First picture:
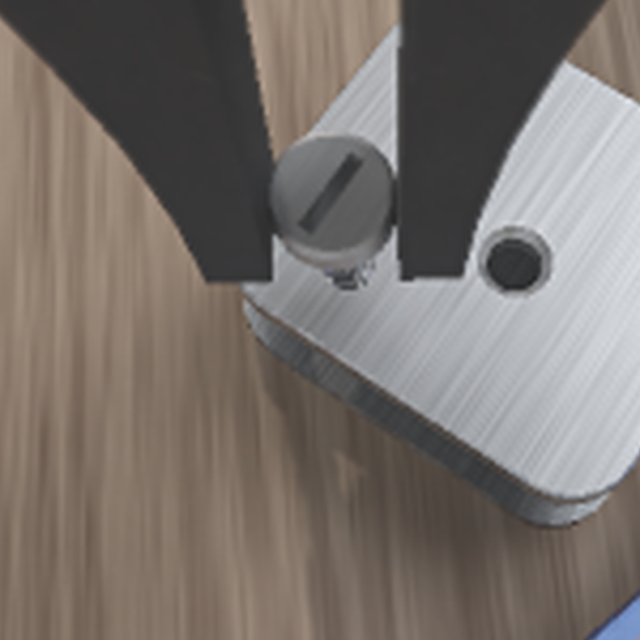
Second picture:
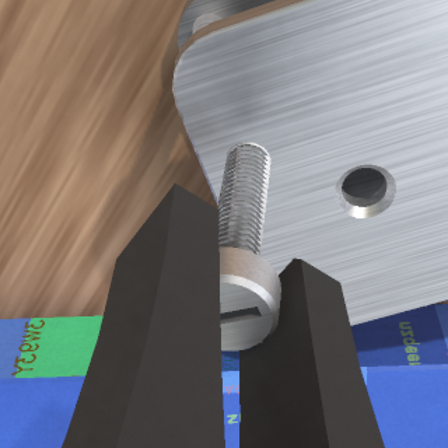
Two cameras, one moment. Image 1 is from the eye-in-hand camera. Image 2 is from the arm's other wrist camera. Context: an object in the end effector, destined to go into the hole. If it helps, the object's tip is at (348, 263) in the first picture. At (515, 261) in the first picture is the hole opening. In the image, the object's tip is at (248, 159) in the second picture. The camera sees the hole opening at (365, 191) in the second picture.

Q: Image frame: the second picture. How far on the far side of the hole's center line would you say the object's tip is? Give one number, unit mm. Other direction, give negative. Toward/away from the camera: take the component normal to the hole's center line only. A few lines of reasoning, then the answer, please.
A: The second picture: leading end at (248, 159), hole at (365, 191)
The first picture: leading end at (348, 263), hole at (515, 261)
Let g be the gap along the axis, d the offset away from the second picture's camera, and s the offset to the right in the second picture
s ≈ -14.9 mm
In the second picture it looks -7.8 mm out along the axis: 0.52 g + 0.85 d + 0.09 s = -7.8
In the first picture it looks -5.0 mm out along the axis: 0.36 g - 0.42 d + 0.83 s = -5.0
Solving: g = 6.8 mm, d = -11.7 mm
Answer: -11.7

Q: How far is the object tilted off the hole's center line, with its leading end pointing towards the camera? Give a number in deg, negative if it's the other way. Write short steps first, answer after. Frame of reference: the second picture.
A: Leading end at (248, 159)
20 mm back along its center line: (233, 259)
If it were straight, that would be at (252, 244)
The difference has a component of 13.0 px farther from the camera
At about 7.33 px/mm, that's 13.0 / 7.33 = 1.8 mm
Its back end leans asin(1.8 / 20) = 5° that way, so its leading end points closer to the camera
Answer: 5

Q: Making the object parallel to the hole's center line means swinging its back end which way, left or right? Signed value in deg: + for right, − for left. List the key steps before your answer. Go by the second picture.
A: Leading end at (248, 159)
20 mm back along its center line: (233, 259)
If it were straight, that would be at (252, 244)
The difference has a component of 21.9 px left
At about 8.77 px/mm, that's 21.9 / 8.77 = 2.5 mm
Its back end leans asin(2.5 / 20) = 7° that way, so its leading end points right
Answer: 7
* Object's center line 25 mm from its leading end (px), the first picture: (334, 206)
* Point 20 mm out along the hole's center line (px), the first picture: (534, 190)
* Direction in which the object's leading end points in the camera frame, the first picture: [-0.03, 0.24, 0.97]
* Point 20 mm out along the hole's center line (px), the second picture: (385, 273)
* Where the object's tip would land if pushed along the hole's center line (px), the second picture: (247, 136)
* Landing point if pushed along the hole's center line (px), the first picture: (350, 284)

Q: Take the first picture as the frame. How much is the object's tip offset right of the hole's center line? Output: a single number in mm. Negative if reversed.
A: -18.3

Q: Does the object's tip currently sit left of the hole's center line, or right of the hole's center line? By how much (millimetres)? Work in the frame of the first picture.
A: Left, 18.3 mm
